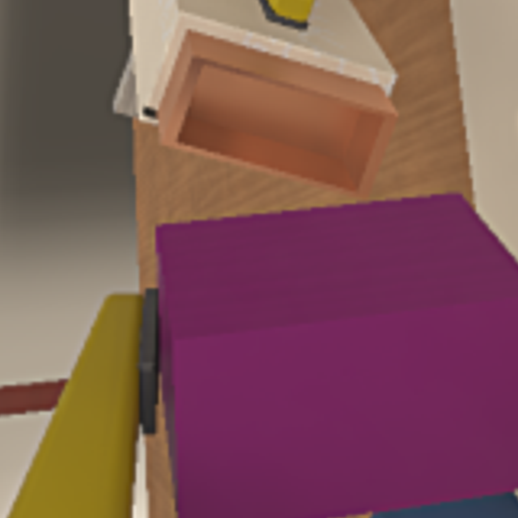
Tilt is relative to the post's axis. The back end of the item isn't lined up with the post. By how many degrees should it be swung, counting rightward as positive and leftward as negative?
-4°
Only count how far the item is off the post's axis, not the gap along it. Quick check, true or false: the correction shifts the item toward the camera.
True
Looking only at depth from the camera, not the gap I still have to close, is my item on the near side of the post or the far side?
It's on the far side.
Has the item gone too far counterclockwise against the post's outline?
Yes
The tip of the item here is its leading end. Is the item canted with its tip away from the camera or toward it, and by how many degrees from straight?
Tip away from the camera, 8°
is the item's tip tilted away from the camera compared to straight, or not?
yes
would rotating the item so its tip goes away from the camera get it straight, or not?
no
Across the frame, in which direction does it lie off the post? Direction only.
left
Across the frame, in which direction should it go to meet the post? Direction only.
right
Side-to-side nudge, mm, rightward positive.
3.0 mm
